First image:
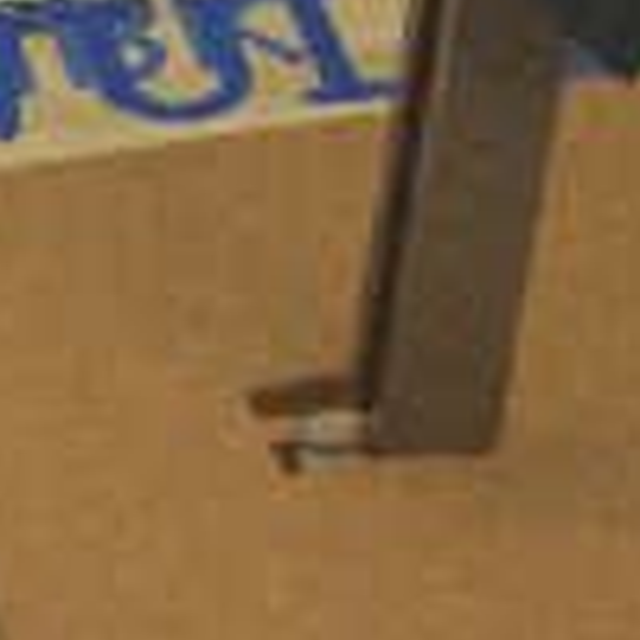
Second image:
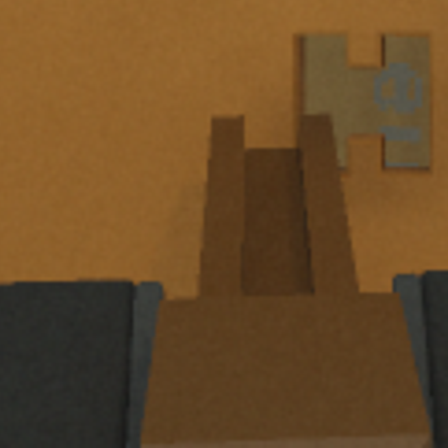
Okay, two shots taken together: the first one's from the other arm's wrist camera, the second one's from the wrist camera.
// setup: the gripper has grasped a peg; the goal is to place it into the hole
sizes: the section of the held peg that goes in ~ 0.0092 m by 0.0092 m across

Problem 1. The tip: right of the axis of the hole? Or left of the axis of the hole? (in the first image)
Right
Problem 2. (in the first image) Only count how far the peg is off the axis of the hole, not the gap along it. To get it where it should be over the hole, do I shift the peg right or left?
left
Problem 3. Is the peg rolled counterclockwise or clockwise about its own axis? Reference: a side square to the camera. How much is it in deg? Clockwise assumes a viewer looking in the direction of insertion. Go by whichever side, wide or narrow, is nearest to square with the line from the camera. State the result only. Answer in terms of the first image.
Counterclockwise, 24.6°
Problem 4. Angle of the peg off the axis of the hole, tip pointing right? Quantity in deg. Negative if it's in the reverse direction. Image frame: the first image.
-4.4
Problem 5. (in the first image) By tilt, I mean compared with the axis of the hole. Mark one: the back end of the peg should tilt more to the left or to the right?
left
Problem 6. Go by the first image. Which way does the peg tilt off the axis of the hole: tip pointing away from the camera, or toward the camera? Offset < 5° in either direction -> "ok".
Toward
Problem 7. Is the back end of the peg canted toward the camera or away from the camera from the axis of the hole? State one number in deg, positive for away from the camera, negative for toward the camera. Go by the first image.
12.5
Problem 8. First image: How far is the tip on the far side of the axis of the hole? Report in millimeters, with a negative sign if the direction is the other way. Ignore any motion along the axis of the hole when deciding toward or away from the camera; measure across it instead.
-4.4
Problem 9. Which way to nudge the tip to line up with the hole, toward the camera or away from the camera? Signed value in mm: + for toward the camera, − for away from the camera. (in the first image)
-4.4
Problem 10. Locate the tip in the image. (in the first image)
(419, 427)
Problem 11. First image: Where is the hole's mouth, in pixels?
(328, 418)
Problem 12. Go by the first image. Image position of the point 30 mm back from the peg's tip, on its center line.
(480, 66)
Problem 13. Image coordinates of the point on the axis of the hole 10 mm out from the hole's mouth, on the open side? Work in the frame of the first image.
(335, 318)
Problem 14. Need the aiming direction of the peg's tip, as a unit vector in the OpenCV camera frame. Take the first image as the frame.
[-0.11, 0.89, 0.44]
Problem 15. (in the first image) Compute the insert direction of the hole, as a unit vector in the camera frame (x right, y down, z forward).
[-0.01, 0.78, 0.62]
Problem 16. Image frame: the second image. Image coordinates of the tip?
(271, 173)
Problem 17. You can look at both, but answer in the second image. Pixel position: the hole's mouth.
(362, 103)
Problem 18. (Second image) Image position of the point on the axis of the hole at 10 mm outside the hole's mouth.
(346, 115)
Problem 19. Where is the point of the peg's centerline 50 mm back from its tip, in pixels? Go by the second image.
(280, 431)
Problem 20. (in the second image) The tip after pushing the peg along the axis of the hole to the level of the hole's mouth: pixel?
(278, 168)
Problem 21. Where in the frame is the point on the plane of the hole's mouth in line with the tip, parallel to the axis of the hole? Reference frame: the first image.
(417, 462)
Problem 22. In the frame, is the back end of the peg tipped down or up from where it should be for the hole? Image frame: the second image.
down
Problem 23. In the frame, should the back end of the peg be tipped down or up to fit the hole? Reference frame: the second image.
up
